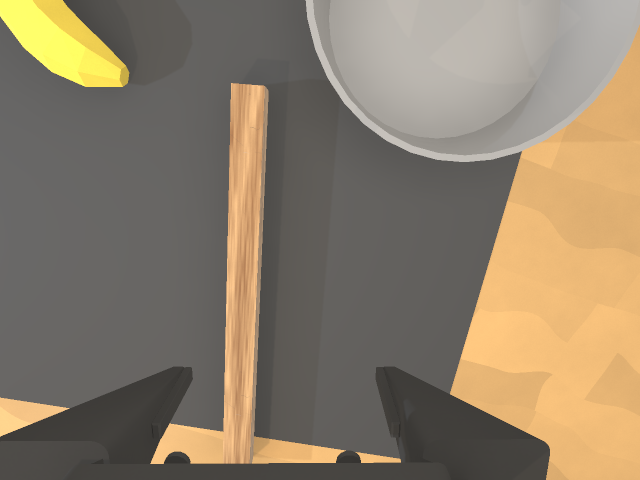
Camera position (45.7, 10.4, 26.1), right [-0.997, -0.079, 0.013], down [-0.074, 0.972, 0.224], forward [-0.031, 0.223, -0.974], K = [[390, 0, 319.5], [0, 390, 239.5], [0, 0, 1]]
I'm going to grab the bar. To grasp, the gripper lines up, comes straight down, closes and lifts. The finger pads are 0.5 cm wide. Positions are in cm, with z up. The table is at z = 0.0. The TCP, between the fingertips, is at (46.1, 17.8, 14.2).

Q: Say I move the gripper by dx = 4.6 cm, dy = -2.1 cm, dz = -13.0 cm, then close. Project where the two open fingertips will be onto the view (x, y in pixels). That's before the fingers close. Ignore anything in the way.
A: (183, 227) and (278, 227)

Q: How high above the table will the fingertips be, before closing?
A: 1.2 cm

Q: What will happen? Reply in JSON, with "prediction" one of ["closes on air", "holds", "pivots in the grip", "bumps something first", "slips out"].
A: {"prediction": "holds"}

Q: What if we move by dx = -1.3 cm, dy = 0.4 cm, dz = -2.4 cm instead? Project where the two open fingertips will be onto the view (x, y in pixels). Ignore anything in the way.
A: (243, 350) and (396, 350)

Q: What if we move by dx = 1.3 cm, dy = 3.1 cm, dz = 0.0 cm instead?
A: (155, 448) and (330, 447)

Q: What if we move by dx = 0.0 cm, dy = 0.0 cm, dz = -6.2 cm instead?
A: (230, 303) and (356, 303)

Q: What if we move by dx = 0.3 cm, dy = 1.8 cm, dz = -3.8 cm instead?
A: (211, 361) and (351, 361)
